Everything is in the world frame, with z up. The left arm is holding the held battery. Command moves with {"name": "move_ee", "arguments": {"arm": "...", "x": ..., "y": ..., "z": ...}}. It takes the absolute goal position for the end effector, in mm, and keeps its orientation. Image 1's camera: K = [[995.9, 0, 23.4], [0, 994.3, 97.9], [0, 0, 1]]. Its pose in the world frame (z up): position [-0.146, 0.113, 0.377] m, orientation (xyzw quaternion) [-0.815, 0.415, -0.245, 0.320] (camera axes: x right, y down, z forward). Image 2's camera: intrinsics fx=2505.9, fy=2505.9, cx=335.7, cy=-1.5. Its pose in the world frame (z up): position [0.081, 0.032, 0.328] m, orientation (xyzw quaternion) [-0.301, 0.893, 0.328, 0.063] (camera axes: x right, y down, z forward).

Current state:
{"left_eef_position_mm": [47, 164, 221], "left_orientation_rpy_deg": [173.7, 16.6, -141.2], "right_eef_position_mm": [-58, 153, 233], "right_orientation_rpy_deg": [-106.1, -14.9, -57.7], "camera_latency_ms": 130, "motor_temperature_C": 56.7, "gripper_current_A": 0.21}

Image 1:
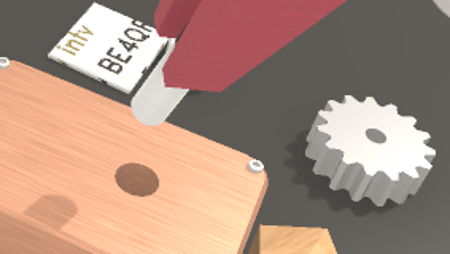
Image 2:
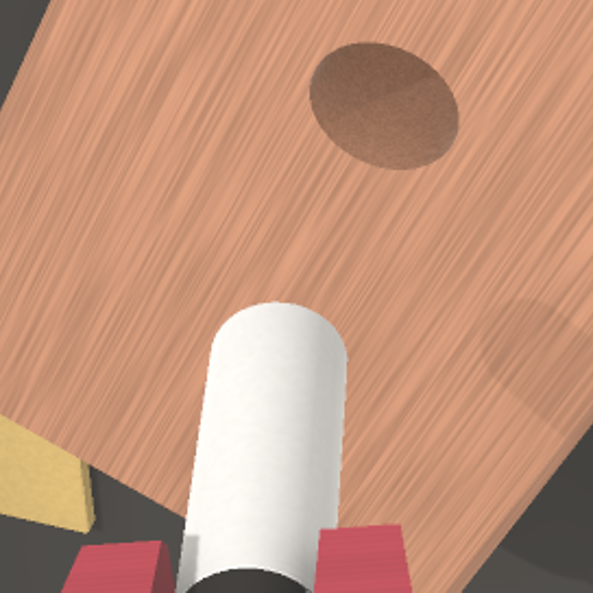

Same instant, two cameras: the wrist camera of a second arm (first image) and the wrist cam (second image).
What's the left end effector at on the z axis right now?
221

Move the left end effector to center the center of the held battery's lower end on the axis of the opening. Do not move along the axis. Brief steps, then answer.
Now at [47, 164, 221]
Move by [2, -2, 0]
x: 47 + 2 = 49
y: 164 - 2 = 162
z: 221 + 0 = 221
=> {"name": "move_ee", "arguments": {"arm": "left", "x": 49, "y": 162, "z": 221}}

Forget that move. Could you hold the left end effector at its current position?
{"name": "move_ee", "arguments": {"arm": "left", "x": 47, "y": 164, "z": 221}}
